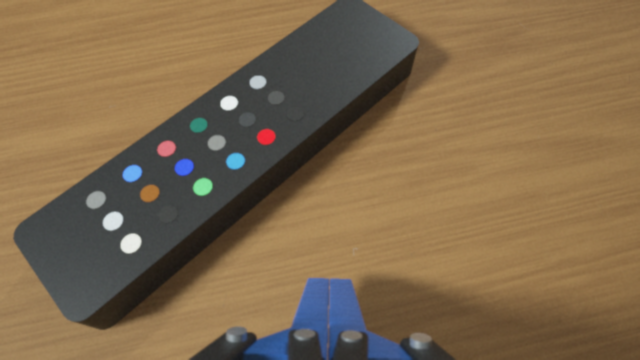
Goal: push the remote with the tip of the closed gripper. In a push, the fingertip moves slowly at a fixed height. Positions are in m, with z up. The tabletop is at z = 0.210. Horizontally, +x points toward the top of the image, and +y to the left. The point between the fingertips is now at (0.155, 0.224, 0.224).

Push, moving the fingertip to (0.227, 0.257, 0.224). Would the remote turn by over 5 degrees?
No

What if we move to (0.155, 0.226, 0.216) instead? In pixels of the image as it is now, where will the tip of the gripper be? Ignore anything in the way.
(324, 313)

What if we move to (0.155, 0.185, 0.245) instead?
(460, 296)

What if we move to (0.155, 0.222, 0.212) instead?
(333, 315)
